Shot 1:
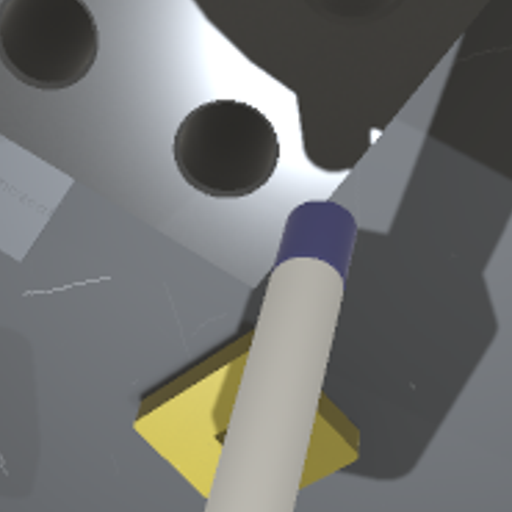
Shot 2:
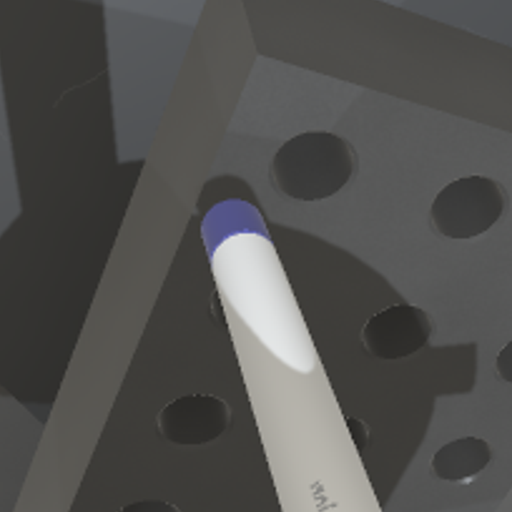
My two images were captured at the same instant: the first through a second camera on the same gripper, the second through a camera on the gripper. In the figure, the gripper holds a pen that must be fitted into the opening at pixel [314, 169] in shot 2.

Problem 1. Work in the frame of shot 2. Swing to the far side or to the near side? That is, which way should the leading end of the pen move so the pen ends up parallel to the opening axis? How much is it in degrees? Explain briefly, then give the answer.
Leading end at [231, 225]
50 mm back along its center line: [290, 394]
If it were straight, that would be at [277, 446]
The difference has a component of 42.6 px to the near side
At about 5.34 px/mm, that's 42.6 / 5.34 = 8.0 mm
Its back end leans asin(8.0 / 50) = 9° that way, so its leading end points to the far side
Final answer: near side, 9°
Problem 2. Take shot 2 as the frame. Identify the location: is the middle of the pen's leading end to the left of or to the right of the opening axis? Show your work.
Leading end at [231, 225], opening at [314, 169]
Gap along the axis ≈ 15.3 mm
Pushed straight in, it lands at [221, 174]
Its miss has a component of 91.1 px left
Scale that way ≈ 5.7 px/mm
Offset = 91.1 / 5.7 = 16.0 mm
Final answer: left
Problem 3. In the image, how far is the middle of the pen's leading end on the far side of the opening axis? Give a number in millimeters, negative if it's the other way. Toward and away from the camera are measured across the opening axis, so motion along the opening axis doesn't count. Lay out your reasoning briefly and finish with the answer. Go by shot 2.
Shot 2: leading end at [231, 225], opening at [314, 169]
Shot 1: leading end at [322, 224], opening at [225, 150]
Let g be the gap along the axis, d the offset away from shot 2's camera, and s the offset to the right in shot 2
s ≈ -16.0 mm
In shot 2 it looks 4.7 mm out along the axis: 0.57 g + 0.82 d + 0.06 s = 4.7
In shot 1 it looks 6.4 mm out along the axis: 0.46 g - 0.86 d + 0.24 s = 6.4
Solving: g = 15.3 mm, d = -3.7 mm
Final answer: -3.7
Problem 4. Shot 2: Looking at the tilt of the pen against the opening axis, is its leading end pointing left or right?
left
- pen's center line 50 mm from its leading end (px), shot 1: [255, 485]
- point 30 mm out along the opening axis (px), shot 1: [195, 250]
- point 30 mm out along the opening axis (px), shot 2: [347, 272]
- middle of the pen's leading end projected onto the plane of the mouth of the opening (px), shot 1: [330, 174]
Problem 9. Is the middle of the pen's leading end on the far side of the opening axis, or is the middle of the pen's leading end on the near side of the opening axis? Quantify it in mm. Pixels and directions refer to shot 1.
far side, 0.8 mm
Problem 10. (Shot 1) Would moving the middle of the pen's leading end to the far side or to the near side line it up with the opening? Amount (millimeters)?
near side, 0.8 mm
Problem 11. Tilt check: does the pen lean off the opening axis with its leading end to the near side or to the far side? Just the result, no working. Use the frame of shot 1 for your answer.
near side
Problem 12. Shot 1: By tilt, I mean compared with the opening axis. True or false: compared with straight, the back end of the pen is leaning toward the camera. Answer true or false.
false
